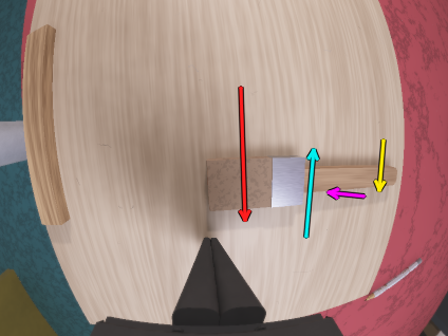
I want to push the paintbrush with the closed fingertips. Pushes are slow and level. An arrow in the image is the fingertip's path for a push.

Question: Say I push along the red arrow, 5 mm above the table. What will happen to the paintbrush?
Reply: It slides, and turns counterclockwise by about 30° (seen from above).
